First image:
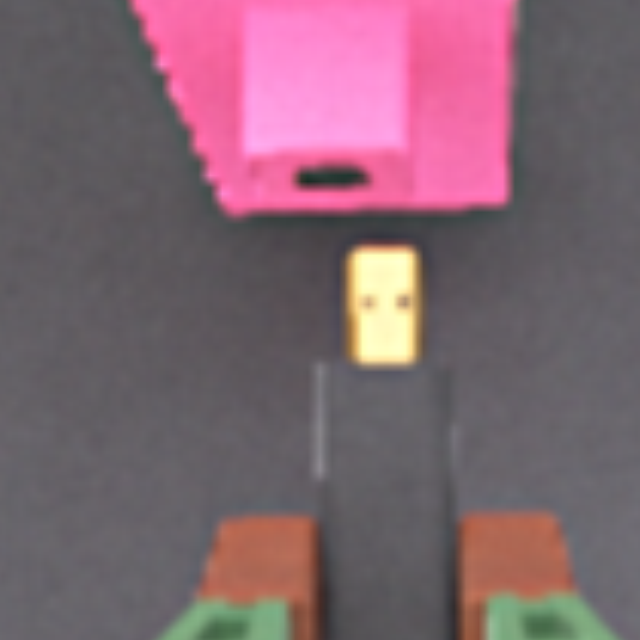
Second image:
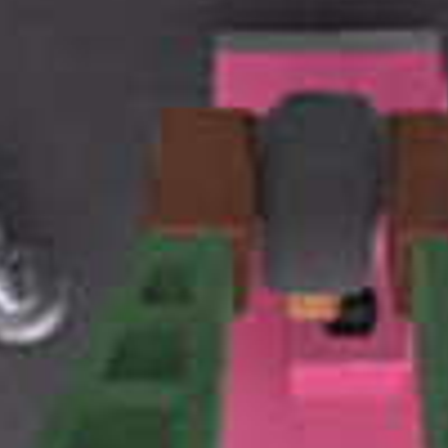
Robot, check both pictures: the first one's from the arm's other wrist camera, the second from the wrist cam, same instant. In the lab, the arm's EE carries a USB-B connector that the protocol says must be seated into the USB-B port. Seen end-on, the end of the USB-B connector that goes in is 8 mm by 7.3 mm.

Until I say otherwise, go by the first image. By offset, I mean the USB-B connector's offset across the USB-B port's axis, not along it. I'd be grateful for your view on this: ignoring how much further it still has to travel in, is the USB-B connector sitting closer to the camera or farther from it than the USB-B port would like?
closer

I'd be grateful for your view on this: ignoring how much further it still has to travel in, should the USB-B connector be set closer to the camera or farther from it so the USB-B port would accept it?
farther

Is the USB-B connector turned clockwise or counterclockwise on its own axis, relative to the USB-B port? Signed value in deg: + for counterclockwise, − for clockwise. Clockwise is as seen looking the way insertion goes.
-2.0

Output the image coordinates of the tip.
(384, 260)

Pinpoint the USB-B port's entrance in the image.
(331, 177)

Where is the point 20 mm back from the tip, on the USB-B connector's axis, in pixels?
(387, 445)

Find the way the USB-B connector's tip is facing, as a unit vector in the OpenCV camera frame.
[-0.02, -0.99, 0.13]

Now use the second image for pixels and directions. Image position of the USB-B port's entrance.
(349, 312)

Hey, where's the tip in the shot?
(311, 294)

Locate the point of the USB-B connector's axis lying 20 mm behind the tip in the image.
(316, 236)

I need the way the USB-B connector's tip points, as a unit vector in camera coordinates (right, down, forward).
[-0.01, 0.45, 0.90]

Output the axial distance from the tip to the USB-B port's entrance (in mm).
9.6

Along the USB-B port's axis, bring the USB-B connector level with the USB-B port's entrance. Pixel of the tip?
(310, 318)

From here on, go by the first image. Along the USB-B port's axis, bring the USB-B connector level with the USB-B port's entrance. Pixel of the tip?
(383, 173)

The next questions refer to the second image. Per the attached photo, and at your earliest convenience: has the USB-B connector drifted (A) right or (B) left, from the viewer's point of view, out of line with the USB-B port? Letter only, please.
B

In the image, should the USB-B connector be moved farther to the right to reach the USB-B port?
Yes
